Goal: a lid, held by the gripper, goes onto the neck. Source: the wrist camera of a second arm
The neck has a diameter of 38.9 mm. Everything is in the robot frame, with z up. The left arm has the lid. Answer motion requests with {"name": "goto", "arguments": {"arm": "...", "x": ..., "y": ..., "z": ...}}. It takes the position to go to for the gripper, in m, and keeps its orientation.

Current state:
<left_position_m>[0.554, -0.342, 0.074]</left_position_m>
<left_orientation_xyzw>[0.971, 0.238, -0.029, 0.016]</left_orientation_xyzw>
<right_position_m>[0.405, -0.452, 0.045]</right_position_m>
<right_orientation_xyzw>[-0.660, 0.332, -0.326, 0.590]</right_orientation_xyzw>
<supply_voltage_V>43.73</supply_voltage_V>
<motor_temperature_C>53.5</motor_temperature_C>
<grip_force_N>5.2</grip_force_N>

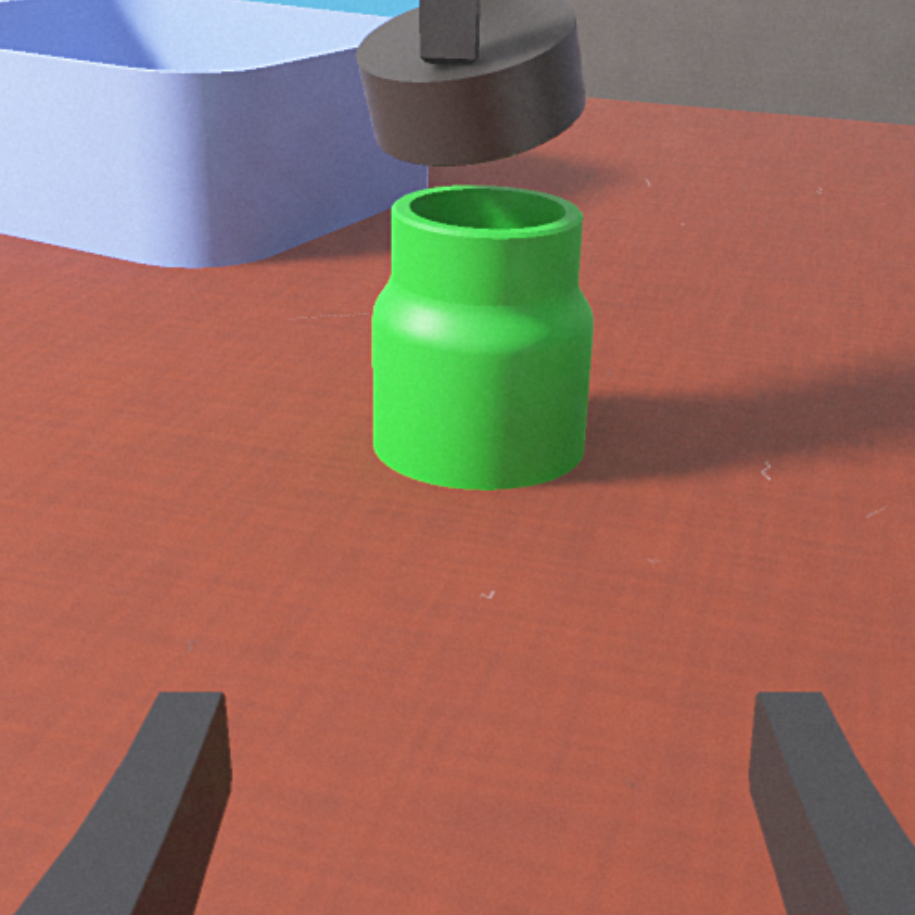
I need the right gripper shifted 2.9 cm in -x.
{"name": "goto", "arguments": {"arm": "right", "x": 0.376, "y": -0.452, "z": 0.045}}
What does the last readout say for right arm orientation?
[-0.660, 0.332, -0.326, 0.590]
